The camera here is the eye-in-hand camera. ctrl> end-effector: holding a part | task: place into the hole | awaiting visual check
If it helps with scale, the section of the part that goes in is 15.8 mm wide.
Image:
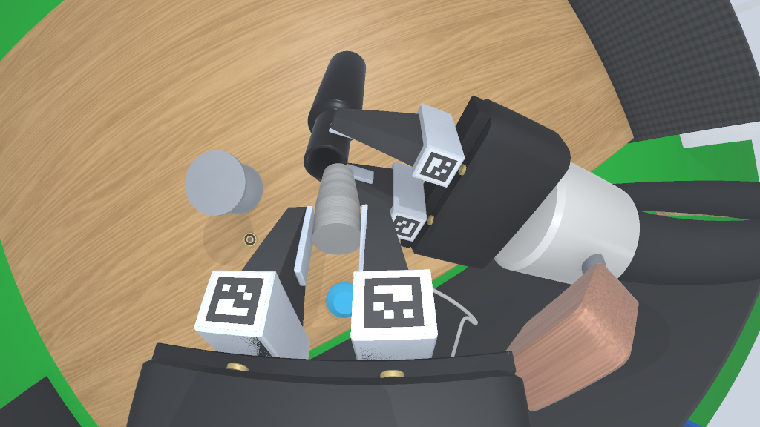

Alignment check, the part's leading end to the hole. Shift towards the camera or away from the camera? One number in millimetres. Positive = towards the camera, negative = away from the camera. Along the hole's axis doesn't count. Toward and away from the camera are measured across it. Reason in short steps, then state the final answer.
Tip at (338, 175), hole at (325, 163)
Gap along the axis ≈ 13.2 mm
Pushed straight in, it lands at (341, 156)
Its miss has a component of 10.2 px towards the camera
Scale that way ≈ 1.88 px/mm
Offset = 10.2 / 1.88 = 5.4 mm
Final answer: -5.4

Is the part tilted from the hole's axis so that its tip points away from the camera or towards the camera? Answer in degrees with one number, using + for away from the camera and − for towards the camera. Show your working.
If it were straight, the part would be seen about 38° from end-on
It's seen about 41° from end-on
Its tail end leans 41 - 38 = 3° away from the camera, so its tip points towards the camera
Final answer: -3

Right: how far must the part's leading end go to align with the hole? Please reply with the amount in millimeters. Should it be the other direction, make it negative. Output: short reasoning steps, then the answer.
Tip at (338, 175), hole at (325, 163)
Gap along the axis ≈ 13.2 mm
Pushed straight in, it lands at (341, 156)
Its miss has a component of 14.4 px right
Scale that way ≈ 2.31 px/mm
Offset = 14.4 / 2.31 = 6.2 mm
Final answer: -6.2

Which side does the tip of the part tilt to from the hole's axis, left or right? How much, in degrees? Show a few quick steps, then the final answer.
Tip at (338, 175)
30 mm back along its center line: (337, 233)
If it were straight, that would be at (330, 230)
The difference has a component of 7.4 px right
At about 3.01 px/mm, that's 7.4 / 3.01 = 2.5 mm
Its tail end leans asin(2.5 / 30) = 5° that way, so its tip points left
Final answer: Left, 5°
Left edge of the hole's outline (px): (306, 160)
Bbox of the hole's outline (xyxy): [306, 148, 344, 178]
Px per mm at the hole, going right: 2.3
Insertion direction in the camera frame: [-0.01, -0.70, 0.72]
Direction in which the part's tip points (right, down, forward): [-0.08, -0.73, 0.68]
